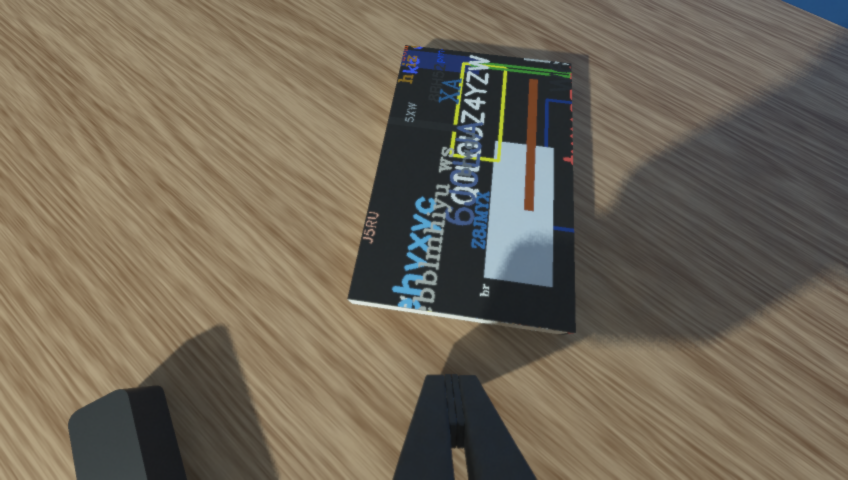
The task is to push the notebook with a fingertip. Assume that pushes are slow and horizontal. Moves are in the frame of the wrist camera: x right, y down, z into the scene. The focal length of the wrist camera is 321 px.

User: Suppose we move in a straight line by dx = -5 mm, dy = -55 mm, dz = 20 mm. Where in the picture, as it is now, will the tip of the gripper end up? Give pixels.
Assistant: (435, 230)

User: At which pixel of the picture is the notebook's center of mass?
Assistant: (473, 170)

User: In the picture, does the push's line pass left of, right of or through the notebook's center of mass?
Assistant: Left of it

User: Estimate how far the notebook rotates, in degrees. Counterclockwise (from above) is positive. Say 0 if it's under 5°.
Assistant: -6

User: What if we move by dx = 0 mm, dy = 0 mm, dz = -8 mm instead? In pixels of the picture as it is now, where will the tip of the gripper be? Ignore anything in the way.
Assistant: (452, 394)

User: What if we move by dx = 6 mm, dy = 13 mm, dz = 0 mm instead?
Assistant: (466, 421)
